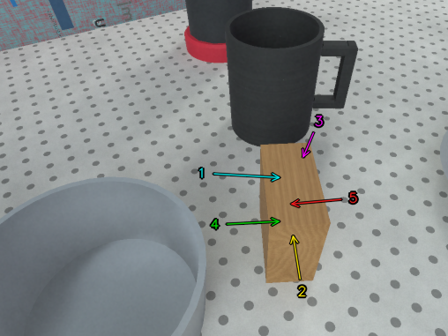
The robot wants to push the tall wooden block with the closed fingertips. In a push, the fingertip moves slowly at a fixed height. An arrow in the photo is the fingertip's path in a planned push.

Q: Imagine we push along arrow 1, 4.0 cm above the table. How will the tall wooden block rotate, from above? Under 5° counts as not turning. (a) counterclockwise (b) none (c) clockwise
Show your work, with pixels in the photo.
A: The push goes from [213, 173] to [279, 177].
In the photo, it goes mostly right.
The center of mass is at [287, 214]. Projected to the push's height, it's at [288, 207].
The push's line passes above the center of mass.
Pushing right, above the center of mass, turns it clockwise.
Answer: c
